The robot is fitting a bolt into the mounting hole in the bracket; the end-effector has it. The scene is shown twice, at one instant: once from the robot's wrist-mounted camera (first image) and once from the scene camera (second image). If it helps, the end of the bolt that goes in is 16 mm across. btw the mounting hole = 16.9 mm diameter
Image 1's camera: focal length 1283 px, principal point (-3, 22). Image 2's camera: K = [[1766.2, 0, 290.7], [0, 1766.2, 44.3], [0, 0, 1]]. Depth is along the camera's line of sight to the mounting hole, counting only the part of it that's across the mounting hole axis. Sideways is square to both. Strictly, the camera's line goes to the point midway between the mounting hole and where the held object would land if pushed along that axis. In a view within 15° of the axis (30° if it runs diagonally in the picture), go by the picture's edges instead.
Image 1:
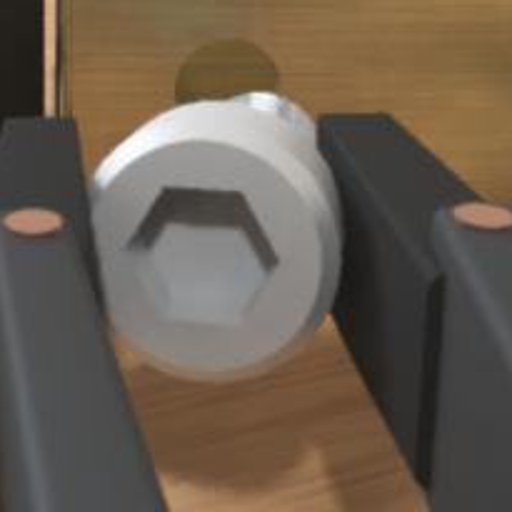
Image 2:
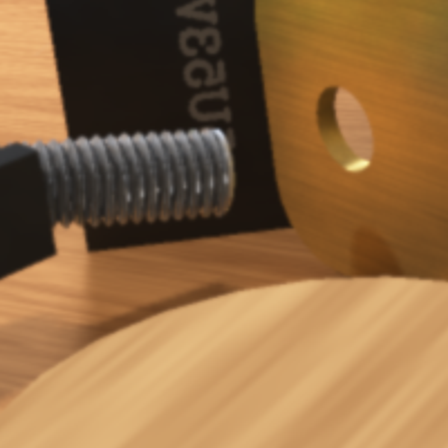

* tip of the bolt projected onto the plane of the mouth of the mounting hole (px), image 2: (343, 123)
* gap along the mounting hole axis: 28.6 mm
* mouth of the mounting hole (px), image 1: (227, 90)
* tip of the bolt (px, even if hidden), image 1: (261, 148)
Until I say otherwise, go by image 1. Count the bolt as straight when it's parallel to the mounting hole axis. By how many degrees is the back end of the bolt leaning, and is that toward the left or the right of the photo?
9.1°, toward the left.
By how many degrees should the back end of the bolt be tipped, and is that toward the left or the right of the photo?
9.1°, toward the right.
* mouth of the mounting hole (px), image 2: (344, 128)
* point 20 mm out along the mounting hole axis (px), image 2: (259, 161)
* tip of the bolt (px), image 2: (220, 171)
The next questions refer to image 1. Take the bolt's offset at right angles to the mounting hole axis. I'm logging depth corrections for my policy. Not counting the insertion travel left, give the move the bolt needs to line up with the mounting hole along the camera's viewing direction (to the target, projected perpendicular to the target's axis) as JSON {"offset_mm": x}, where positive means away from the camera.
{"offset_mm": 0.9}
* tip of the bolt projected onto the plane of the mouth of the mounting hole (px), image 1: (227, 84)
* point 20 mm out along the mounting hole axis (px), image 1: (250, 133)
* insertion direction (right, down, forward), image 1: [0.01, -0.26, 0.97]
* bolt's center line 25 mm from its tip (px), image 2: (85, 182)
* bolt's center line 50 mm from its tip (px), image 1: (214, 232)
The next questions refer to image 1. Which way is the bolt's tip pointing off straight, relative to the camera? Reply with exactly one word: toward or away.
away
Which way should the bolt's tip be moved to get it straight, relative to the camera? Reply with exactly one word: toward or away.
toward
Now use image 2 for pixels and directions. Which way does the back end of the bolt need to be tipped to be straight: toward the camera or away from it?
The back end needs to be tipped toward the camera.
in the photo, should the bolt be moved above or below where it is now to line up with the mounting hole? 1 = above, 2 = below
2
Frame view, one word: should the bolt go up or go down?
down
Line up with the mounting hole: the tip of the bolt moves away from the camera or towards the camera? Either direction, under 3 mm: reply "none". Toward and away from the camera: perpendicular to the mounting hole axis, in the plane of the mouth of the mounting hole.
none
